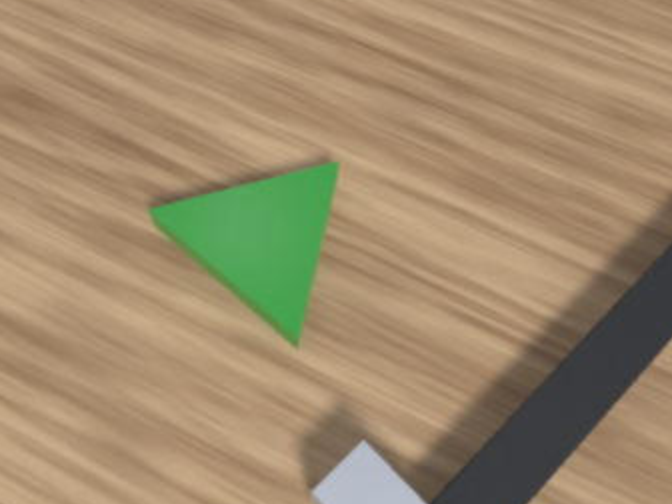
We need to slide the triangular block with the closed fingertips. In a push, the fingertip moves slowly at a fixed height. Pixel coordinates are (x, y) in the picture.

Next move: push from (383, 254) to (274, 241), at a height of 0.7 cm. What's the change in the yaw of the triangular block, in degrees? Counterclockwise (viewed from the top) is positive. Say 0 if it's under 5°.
0
